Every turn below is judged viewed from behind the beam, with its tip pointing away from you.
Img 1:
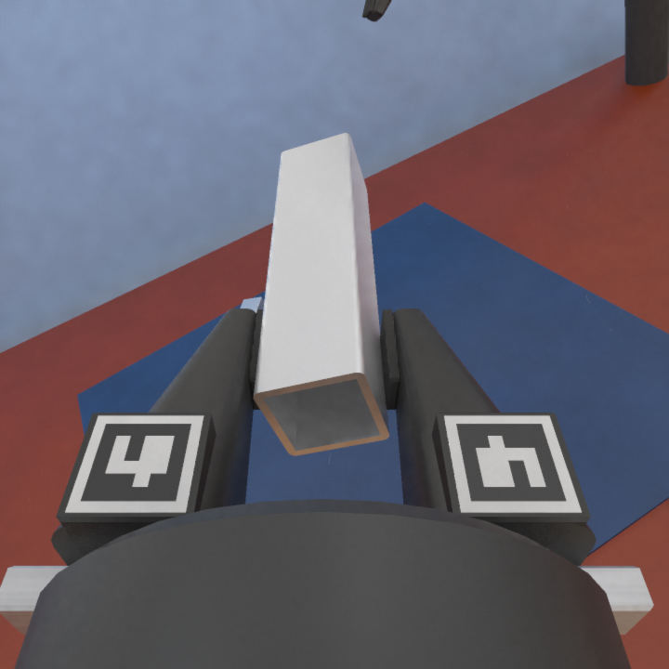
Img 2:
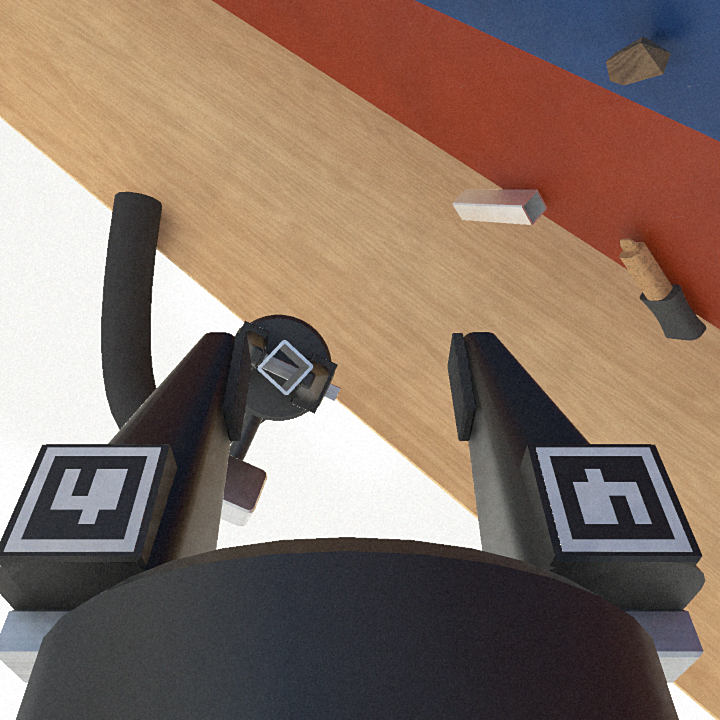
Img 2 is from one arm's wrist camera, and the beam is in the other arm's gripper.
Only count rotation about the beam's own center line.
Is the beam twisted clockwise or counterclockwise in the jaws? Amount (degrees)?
17.6° counterclockwise
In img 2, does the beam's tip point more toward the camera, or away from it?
toward
